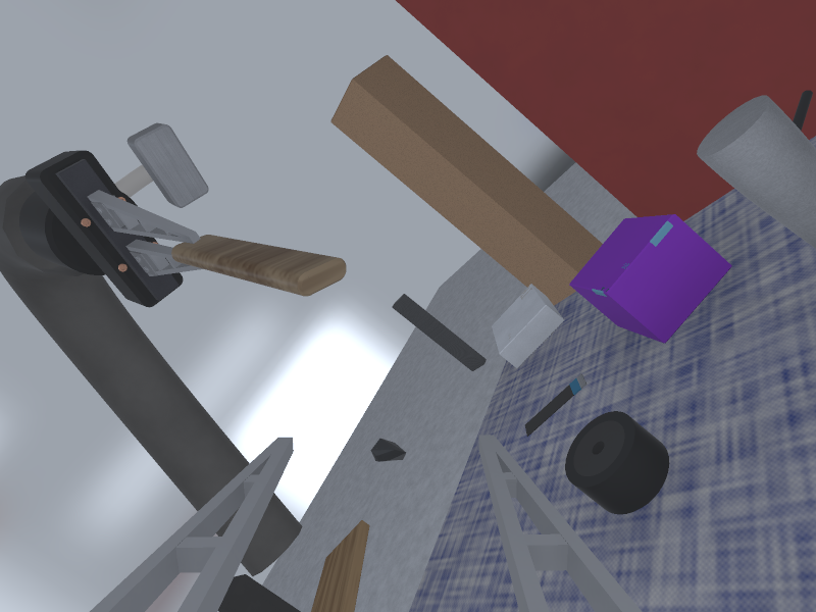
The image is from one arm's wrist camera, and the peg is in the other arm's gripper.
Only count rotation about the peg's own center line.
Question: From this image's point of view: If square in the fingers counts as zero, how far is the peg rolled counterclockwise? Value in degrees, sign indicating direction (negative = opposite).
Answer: -16
